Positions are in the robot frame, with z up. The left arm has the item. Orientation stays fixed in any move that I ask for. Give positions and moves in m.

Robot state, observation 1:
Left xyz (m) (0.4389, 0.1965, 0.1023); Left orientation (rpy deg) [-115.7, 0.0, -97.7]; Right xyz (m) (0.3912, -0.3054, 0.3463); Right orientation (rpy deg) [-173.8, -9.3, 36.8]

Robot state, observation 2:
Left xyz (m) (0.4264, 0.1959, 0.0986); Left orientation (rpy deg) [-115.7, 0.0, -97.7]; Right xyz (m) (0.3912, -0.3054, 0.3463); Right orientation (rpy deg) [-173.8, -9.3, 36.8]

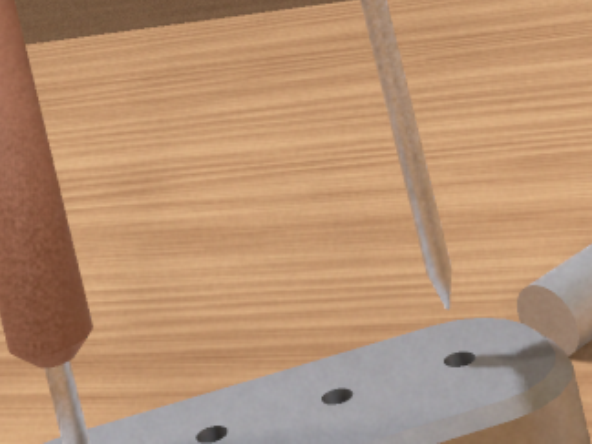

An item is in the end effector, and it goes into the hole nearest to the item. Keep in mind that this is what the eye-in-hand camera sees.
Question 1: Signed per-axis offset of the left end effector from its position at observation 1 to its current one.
(-0.0125, -0.0006, -0.0037)
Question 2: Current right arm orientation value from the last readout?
[-173.8, -9.3, 36.8]
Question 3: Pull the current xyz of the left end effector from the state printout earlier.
(0.4264, 0.1959, 0.0986)
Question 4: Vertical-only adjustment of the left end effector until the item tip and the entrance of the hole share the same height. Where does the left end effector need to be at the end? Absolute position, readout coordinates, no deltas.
(0.4264, 0.1959, 0.0935)
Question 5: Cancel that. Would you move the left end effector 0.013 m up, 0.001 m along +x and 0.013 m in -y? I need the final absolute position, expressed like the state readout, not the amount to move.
(0.4274, 0.1829, 0.1116)
